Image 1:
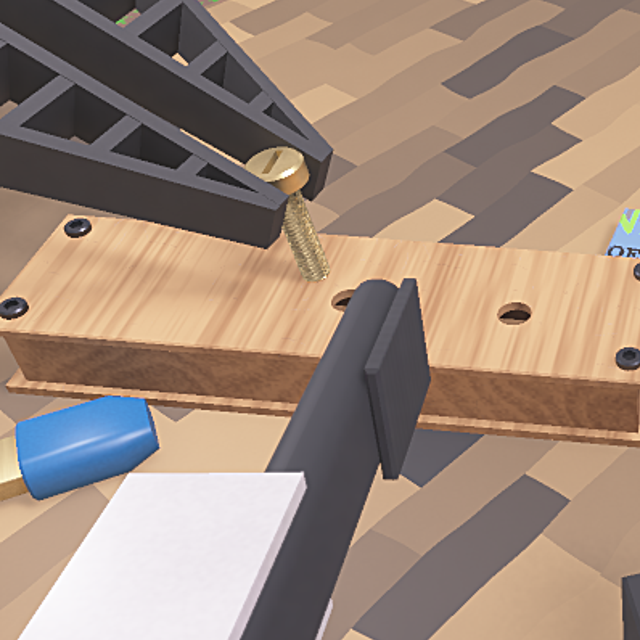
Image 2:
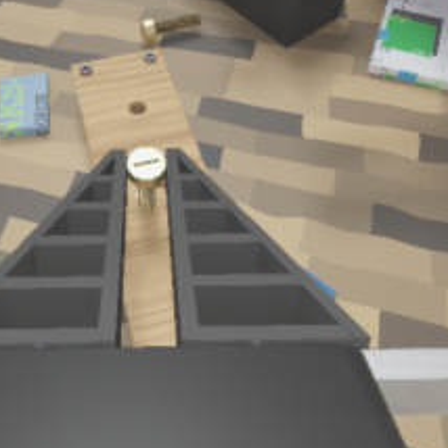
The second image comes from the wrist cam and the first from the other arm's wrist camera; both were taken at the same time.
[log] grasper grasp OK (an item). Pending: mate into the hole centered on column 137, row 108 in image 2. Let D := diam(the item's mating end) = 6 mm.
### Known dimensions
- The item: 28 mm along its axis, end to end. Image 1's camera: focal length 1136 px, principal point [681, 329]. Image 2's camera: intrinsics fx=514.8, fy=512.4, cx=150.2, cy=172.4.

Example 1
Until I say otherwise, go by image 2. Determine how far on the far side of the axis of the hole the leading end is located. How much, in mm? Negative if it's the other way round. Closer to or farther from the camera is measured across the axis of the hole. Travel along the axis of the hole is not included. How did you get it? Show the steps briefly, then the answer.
Image 2: leading end at [146, 205], hole at [137, 108]
Image 1: leading end at [316, 274], hole at [514, 313]
Let g be the gap along the axis, d the offset away from image 2's camera, and s the offset to the right in image 2
s ≈ 0.4 mm
In image 2 it looks -32.1 mm out along the axis: 0.67 g + 0.74 d = -32.1
In image 1 it looks 12.6 mm out along the axis: 0.75 g - 0.29 d - 0.6 s = 12.6
Solving: g = 0.3 mm, d = -43.6 mm
So: -43.6
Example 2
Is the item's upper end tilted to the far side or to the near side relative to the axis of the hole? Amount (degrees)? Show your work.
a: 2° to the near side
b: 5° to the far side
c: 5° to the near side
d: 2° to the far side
If it were straight, the item would be seen about 31° from end-on
It's seen about 26° from end-on
Its upper end leans 31 - 26 = 5° to the near side, so its leading end points to the far side
So: c
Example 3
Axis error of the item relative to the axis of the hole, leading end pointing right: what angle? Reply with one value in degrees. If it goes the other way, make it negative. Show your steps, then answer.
Leading end at [146, 205]
20 mm back along its center line: [146, 176]
If it were straight, that would be at [144, 171]
The difference has a component of 2.0 px right
At about 3.39 px/mm, that's 2.0 / 3.39 = 0.6 mm
Its upper end leans asin(0.6 / 20) = 2° that way, so its leading end points left
So: -2
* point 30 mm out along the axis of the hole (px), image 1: [500, 191]
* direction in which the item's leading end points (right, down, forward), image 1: [0.09, 0.73, 0.68]
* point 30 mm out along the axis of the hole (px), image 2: [132, 46]
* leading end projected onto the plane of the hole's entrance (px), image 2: [146, 206]
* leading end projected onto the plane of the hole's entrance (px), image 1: [317, 275]
